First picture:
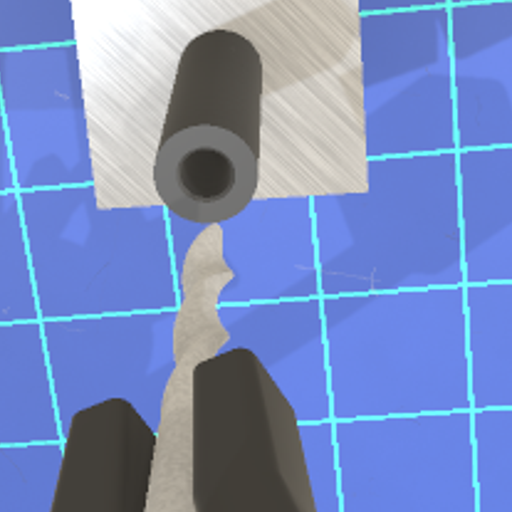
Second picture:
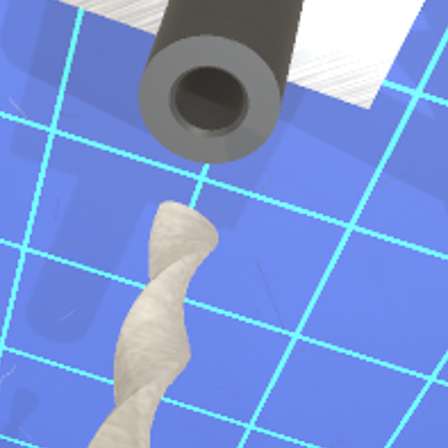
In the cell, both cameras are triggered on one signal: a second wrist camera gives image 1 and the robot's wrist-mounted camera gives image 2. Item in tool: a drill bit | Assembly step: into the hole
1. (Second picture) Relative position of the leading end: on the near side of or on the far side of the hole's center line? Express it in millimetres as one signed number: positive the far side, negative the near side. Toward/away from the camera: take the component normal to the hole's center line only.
-2
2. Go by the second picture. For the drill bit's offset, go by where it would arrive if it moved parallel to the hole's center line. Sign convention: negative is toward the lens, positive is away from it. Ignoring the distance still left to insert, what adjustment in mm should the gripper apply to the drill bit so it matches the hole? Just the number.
2
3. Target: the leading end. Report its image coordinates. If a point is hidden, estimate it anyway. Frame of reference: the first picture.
(211, 245)
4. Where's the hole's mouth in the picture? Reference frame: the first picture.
(205, 175)
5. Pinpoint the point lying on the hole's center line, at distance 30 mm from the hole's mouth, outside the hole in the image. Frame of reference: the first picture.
(194, 253)
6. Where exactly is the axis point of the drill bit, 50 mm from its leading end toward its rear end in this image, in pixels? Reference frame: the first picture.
(189, 436)
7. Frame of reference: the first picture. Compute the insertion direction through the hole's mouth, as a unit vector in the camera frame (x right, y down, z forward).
[0.04, -0.35, 0.94]
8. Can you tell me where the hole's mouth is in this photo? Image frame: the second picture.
(208, 102)
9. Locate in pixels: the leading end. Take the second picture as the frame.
(188, 221)
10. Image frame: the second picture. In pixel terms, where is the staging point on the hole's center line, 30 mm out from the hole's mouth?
(163, 262)
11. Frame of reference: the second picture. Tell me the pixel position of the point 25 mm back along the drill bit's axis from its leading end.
(143, 387)
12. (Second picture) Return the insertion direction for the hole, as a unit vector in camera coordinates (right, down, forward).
[0.24, -0.75, 0.62]
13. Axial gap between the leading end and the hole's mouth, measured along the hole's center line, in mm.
25 mm
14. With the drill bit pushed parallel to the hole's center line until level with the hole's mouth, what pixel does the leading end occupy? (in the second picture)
(223, 91)
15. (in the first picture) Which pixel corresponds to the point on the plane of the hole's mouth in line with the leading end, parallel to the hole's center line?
(218, 181)
